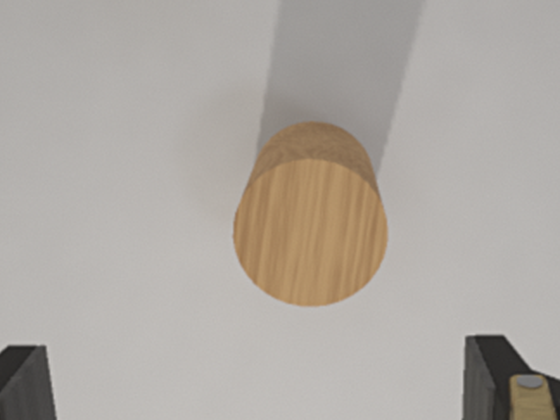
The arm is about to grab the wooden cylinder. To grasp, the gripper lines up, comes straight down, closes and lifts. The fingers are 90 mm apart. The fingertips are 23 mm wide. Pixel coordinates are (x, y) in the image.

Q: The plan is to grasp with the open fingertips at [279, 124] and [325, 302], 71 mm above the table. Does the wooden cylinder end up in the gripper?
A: Yes.
